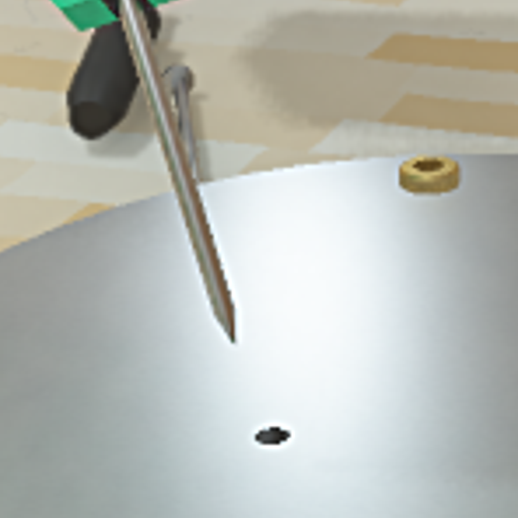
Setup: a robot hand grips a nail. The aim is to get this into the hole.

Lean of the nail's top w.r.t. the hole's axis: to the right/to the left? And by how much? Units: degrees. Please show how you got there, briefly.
Tip at [234, 345]
20 mm back along its center line: [160, 105]
If it were straight, that would be at [212, 109]
The difference has a component of 53.7 px to the left
At about 13.18 px/mm, that's 53.7 / 13.18 = 4.1 mm
Its top leans asin(4.1 / 20) = 12° that way, so its tip points to the right
So: left, 12 degrees
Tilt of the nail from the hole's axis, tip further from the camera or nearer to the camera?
nearer
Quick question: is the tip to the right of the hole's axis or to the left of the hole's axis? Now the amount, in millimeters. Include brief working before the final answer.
Tip at [234, 345], hole at [272, 436]
Gap along the axis ≈ 8.4 mm
Pushed straight in, it lands at [243, 438]
Its miss has a component of 28.7 px to the left
Scale that way ≈ 12.56 px/mm
Offset = 28.7 / 12.56 = 2.3 mm
So: left, 2.3 mm
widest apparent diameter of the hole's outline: 36 px
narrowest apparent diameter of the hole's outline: 17 px
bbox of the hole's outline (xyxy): [254, 427, 290, 445]
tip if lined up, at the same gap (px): [264, 343]
